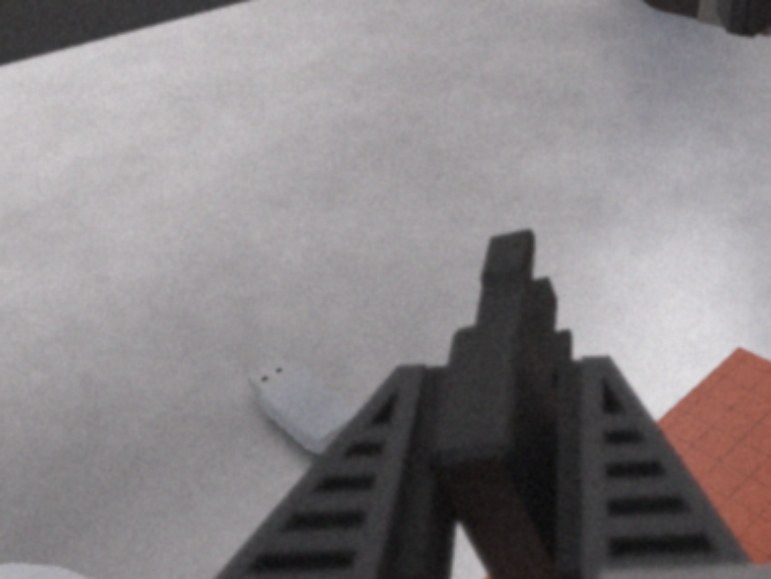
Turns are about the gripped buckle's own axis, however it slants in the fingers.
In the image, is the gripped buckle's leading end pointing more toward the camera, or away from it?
away
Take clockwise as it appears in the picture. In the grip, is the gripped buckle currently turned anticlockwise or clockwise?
anticlockwise
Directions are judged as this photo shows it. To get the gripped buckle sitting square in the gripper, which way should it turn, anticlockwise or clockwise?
clockwise
